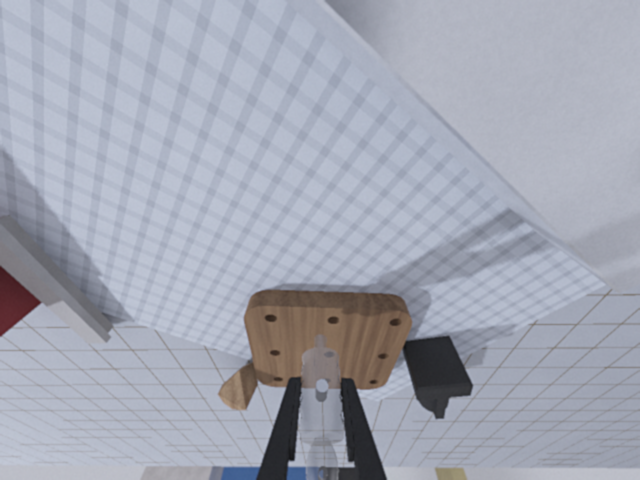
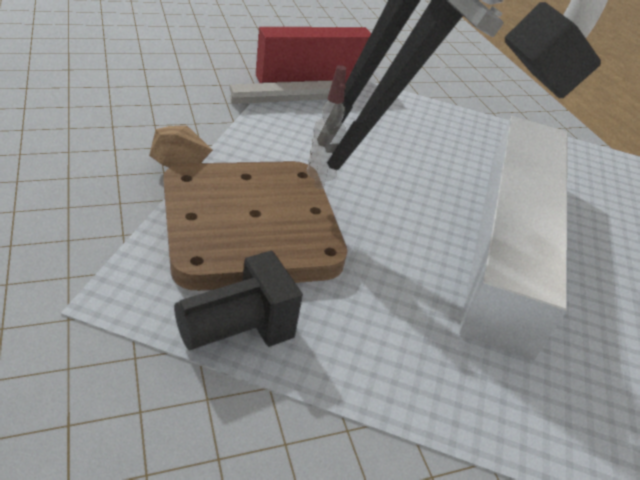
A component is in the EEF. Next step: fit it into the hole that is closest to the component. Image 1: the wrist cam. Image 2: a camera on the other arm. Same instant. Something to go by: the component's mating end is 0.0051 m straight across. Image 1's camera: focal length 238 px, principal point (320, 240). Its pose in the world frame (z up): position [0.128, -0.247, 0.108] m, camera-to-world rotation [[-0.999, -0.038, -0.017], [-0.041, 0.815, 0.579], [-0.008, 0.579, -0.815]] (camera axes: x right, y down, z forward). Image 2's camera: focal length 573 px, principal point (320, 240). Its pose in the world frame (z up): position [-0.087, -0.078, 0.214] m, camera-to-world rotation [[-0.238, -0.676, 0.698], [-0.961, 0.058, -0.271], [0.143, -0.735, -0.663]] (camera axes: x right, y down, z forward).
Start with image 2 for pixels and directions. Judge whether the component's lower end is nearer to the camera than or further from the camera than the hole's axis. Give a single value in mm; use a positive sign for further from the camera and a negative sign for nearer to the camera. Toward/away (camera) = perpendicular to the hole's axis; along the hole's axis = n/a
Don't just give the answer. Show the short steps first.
Image 2: tip at (319, 186), hole at (315, 210)
Image 1: tip at (320, 337), hole at (333, 320)
Let g be the gap along the axis, d the offset away from image 2's camera, and s the offset to the right in image 2
s ≈ -0.3 mm
In image 2 it looks 12.1 mm out along the axis: 0.78 g + 0.63 d = 12.1
In image 1 it looks 6.8 mm out along the axis: 0.81 g - 0.26 d - 0.53 s = 6.8
Solving: g = 10.3 mm, d = 6.5 mm
Final answer: 6.5

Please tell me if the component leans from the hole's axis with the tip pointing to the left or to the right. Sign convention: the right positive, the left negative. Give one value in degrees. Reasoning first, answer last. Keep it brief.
Tip at (319, 186)
50 mm back along its center line: (336, 94)
If it were straight, that would be at (335, 92)
The difference has a component of 0.8 px to the right
At about 2.35 px/mm, that's 0.8 / 2.35 = 0.3 mm
Its tail end leans asin(0.3 / 50) = 0° that way
Final answer: 0
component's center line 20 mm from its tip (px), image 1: (321, 389)
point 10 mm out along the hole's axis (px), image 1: (334, 340)
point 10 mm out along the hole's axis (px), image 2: (318, 194)
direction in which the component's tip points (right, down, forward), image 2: [-0.15, 0.72, 0.68]
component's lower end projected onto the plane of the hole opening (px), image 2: (316, 202)
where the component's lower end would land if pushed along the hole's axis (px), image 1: (320, 317)

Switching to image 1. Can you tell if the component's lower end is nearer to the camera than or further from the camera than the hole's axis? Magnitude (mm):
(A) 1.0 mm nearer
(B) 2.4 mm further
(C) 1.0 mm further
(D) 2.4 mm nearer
D
